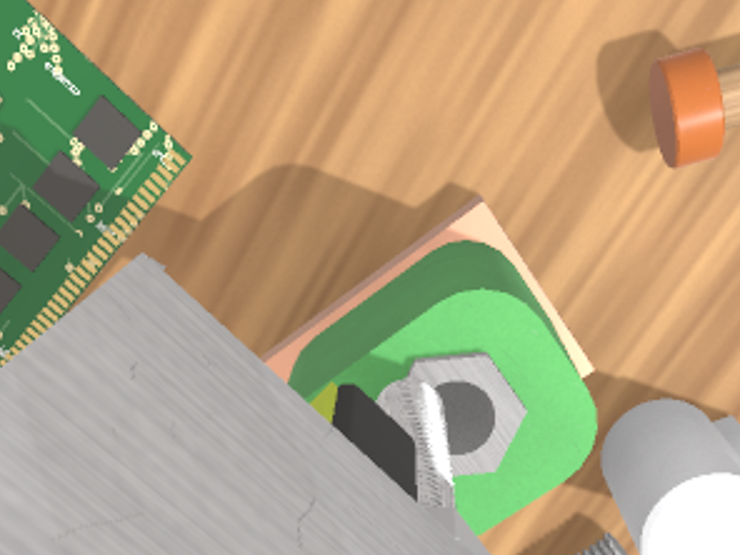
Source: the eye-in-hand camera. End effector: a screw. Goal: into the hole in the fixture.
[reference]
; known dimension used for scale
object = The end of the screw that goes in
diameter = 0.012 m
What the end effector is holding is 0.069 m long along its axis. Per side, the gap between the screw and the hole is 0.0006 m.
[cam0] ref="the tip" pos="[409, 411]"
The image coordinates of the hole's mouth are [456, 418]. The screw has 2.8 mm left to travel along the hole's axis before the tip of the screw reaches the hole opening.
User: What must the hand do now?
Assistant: Move the screw 7.8 mm right and 2.9 mm to the far side. Then slide it straight in.
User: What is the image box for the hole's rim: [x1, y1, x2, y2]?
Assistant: [417, 380, 495, 455]
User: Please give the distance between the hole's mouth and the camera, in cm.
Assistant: 17.5 cm
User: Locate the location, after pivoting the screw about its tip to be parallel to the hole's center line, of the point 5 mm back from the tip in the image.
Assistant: [409, 421]
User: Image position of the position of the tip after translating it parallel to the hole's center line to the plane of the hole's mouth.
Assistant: [408, 406]
